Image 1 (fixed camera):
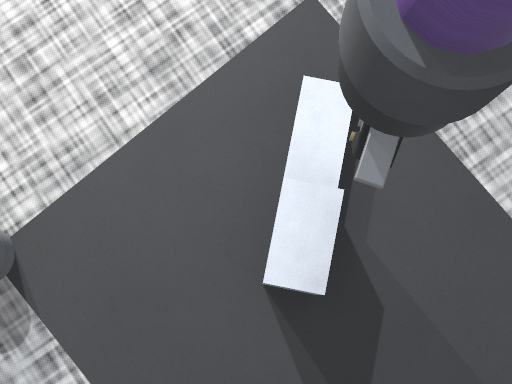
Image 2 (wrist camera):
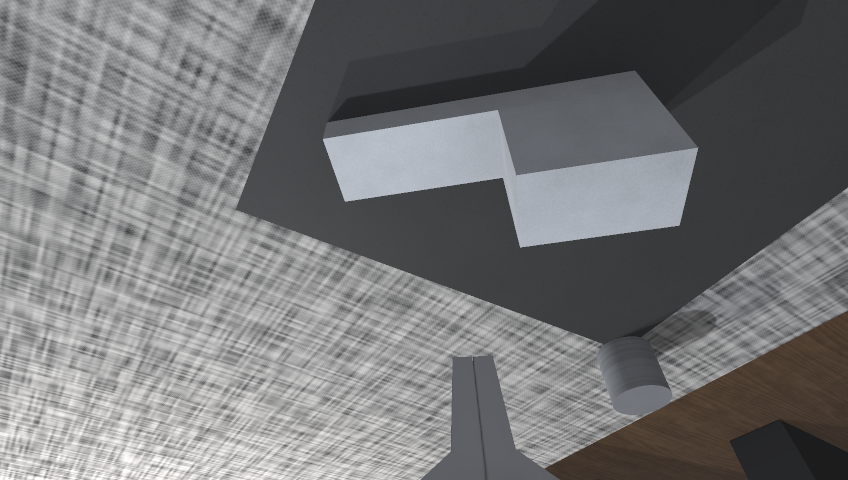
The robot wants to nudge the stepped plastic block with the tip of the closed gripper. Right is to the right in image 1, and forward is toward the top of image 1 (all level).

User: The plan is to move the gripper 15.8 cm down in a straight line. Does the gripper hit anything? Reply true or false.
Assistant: true
